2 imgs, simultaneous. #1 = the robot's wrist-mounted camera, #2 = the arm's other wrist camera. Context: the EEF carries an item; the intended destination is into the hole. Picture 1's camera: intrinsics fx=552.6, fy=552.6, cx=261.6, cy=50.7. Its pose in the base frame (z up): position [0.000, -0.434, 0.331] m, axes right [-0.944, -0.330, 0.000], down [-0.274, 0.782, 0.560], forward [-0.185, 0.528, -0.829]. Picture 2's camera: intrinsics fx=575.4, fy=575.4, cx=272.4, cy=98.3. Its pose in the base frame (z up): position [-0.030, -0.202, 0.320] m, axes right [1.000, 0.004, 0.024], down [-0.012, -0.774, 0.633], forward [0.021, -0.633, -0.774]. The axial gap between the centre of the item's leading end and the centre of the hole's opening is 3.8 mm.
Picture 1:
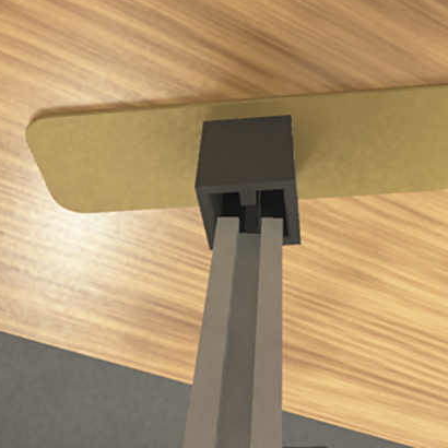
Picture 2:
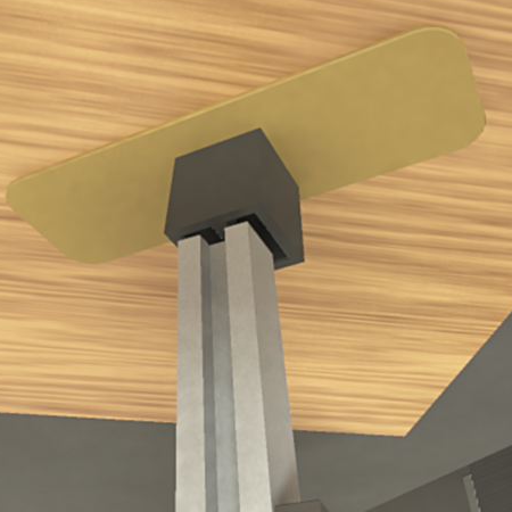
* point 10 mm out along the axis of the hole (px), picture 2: (235, 283)
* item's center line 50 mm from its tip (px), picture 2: (241, 503)
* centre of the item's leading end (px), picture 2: (226, 248)
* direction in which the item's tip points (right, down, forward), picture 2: [-0.10, -0.72, 0.68]
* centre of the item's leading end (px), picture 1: (250, 242)
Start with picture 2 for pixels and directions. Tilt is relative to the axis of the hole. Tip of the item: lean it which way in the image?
Right
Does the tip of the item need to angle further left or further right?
Further right
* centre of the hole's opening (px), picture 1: (250, 217)
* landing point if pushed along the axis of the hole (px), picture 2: (227, 235)
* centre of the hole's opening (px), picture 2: (236, 248)
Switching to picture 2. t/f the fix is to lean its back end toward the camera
true
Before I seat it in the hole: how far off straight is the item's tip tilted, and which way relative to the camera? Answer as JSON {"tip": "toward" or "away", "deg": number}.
{"tip": "toward", "deg": 7}
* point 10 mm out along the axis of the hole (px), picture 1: (249, 249)
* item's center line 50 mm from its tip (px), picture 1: (236, 443)
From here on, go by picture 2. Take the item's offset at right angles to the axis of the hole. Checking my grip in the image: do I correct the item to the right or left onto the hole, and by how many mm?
Right, 2.3 mm
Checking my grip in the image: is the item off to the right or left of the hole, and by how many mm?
Left, 2.3 mm
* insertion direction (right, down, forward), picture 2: [-0.02, -0.63, 0.77]
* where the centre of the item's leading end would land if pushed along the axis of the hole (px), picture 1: (251, 230)
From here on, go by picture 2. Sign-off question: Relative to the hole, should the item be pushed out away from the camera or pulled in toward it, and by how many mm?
Out away from the camera, 5.1 mm
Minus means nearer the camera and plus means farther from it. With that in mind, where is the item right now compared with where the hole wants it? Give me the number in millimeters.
-5.1 mm
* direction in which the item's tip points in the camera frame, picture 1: [0.04, -0.43, 0.90]
